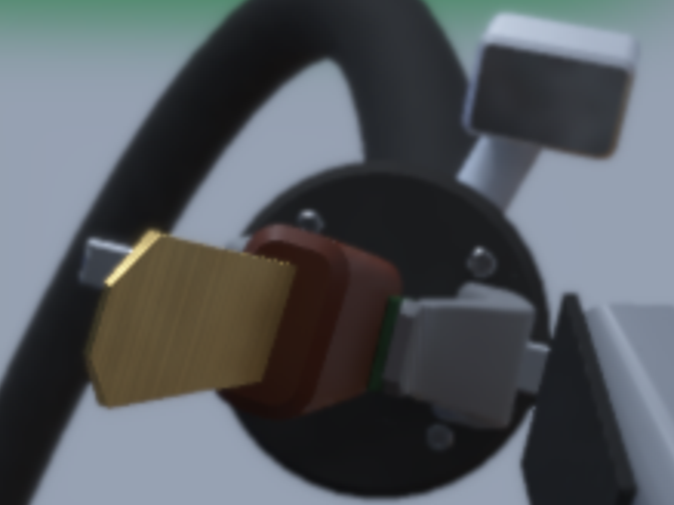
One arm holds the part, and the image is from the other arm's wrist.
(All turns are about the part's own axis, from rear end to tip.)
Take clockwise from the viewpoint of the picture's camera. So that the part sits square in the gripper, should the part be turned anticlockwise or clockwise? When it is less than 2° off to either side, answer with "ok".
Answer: Anticlockwise
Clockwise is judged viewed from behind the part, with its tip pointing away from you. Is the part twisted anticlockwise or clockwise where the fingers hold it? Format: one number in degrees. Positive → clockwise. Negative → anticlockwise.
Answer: -4
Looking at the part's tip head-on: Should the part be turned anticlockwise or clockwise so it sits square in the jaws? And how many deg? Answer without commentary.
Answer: 4° anticlockwise
